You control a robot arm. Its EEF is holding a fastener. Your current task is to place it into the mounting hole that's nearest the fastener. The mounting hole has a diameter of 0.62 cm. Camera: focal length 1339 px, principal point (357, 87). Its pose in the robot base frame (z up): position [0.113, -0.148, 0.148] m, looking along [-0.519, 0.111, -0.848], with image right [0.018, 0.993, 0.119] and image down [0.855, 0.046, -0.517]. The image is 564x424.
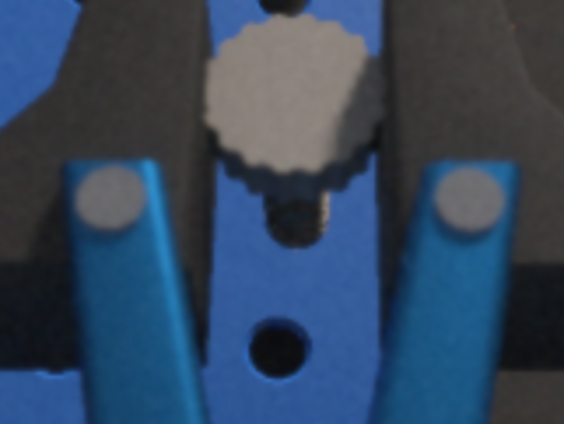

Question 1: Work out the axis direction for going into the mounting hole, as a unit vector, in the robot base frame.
[0.00, 0.00, -1.00]
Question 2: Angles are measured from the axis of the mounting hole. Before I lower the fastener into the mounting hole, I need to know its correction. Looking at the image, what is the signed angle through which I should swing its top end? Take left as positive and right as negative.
-5°
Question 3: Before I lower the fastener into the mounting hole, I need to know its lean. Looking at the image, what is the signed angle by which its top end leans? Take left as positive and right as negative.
5°
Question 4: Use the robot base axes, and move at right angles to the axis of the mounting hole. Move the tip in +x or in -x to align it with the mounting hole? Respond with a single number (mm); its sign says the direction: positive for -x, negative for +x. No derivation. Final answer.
-3.3
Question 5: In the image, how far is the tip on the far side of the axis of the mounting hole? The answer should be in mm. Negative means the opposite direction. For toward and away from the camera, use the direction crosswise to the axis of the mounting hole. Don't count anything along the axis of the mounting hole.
3.2
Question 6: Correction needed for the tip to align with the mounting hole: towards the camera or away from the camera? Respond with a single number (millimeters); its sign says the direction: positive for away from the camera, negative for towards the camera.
-3.2
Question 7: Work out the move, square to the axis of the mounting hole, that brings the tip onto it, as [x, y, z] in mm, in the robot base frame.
[3.3, 0.0, 0.0]
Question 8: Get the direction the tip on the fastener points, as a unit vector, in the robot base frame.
[0.01, 0.09, -1.00]
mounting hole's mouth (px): (278, 349)
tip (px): (296, 221)
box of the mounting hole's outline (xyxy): [248, 321, 307, 377]
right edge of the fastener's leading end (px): (327, 226)
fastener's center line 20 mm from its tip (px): (294, 110)
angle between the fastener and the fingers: 90°
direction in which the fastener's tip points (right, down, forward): [-0.03, 0.53, 0.85]
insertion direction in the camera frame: [-0.12, 0.52, 0.85]
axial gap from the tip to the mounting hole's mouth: 24.4 mm
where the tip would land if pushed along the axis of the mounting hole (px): (278, 320)
